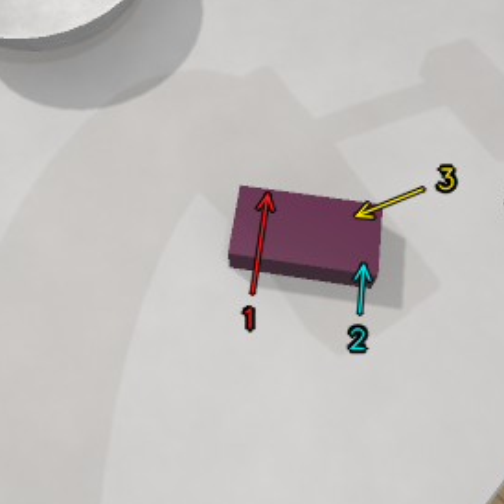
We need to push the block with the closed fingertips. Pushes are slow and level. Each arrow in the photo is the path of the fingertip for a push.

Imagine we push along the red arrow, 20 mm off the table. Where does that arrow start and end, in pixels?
From [252, 293] to [267, 194]

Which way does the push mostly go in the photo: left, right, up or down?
up

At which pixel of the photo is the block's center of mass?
[304, 236]

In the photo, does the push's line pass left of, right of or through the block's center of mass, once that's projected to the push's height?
Left of it

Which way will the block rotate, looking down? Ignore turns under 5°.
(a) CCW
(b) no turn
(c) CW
c
